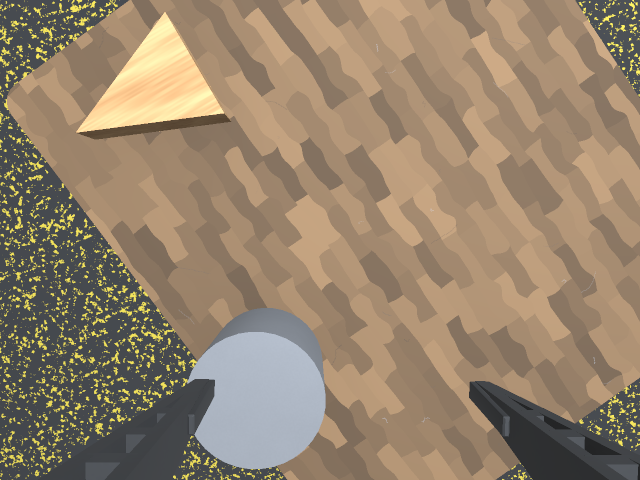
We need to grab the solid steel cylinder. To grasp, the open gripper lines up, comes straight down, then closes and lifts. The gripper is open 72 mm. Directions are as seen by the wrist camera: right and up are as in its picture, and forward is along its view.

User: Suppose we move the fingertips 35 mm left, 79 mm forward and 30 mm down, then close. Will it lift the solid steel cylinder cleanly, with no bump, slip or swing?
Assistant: Yes.

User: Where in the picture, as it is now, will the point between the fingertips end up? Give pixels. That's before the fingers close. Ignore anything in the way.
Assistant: (258, 398)

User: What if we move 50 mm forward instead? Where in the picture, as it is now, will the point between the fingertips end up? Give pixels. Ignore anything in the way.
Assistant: (336, 347)

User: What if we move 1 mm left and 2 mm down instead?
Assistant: (338, 395)
